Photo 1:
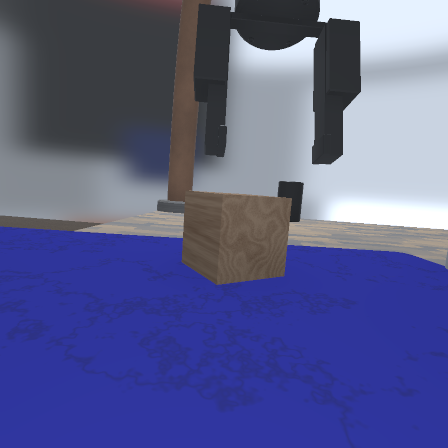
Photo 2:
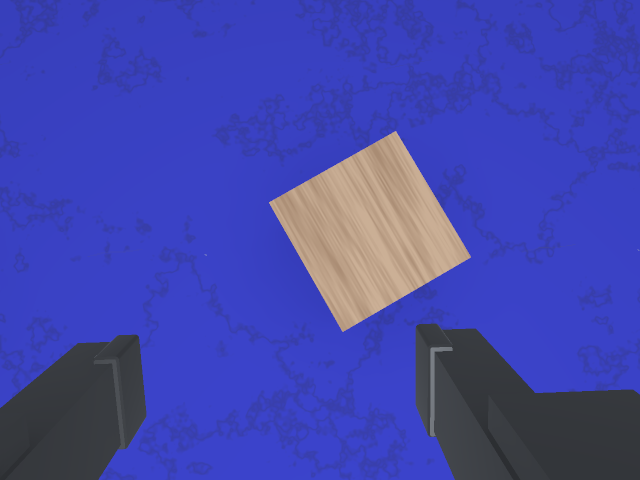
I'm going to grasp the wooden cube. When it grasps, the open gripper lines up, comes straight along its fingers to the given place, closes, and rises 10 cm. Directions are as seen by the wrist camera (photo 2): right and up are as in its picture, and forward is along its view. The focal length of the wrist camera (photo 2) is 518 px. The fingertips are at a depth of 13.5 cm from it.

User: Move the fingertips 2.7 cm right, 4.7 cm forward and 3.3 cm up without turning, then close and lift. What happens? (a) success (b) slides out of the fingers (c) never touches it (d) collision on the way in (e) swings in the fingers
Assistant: a

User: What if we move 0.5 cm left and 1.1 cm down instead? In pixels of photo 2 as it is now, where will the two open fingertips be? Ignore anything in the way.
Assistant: (122, 420) and (394, 409)

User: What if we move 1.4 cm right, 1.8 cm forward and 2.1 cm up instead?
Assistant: (211, 290) and (450, 281)

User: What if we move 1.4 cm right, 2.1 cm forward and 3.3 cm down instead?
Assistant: (214, 467) and (449, 457)

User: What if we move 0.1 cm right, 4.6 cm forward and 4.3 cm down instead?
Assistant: (190, 464) and (393, 456)

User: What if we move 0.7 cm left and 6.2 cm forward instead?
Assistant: (179, 333) and (365, 326)

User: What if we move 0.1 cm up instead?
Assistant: (144, 373) and (415, 363)
